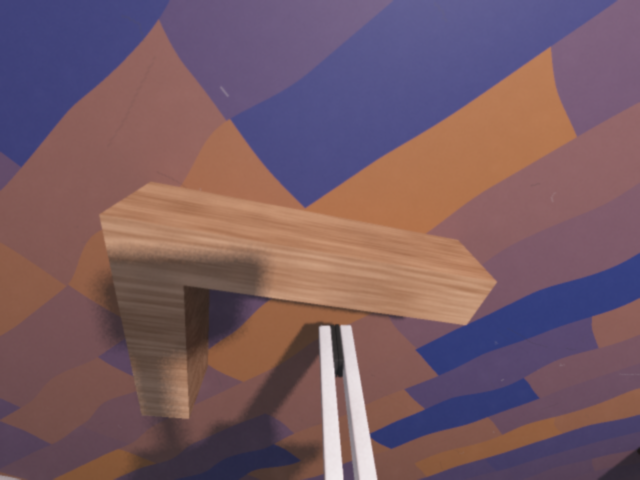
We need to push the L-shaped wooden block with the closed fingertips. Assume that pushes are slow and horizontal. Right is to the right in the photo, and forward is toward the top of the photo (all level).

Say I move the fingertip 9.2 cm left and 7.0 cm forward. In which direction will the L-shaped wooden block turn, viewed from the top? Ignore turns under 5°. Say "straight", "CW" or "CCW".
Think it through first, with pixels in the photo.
The push goes from (334, 332) to (88, 207).
In the photo, it goes mostly left.
The center of mass is at (249, 290).
The push's line passes through the center of mass.
Pushing left, through the center of mass, slides it with almost no turn.
Answer: straight
